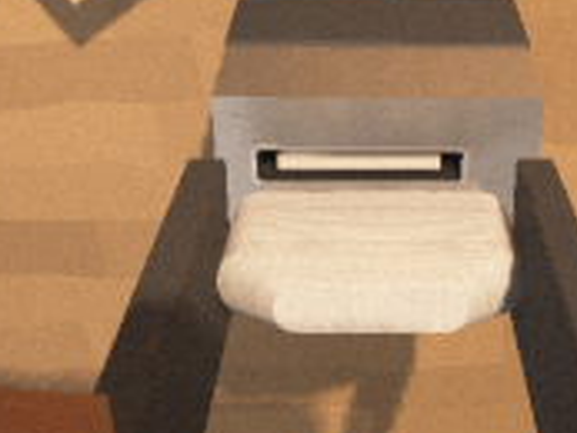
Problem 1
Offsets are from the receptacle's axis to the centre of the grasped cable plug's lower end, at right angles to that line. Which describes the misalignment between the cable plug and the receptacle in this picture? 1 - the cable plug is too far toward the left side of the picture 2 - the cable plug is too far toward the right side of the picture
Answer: 2
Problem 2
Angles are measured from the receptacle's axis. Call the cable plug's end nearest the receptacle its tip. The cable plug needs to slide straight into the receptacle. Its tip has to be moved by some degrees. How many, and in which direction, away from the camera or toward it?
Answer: 7.2 degrees, toward the camera.
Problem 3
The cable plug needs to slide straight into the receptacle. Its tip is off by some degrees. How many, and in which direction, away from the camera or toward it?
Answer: 7.2 degrees, away from the camera.
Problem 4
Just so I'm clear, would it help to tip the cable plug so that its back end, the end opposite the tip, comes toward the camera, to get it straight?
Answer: No
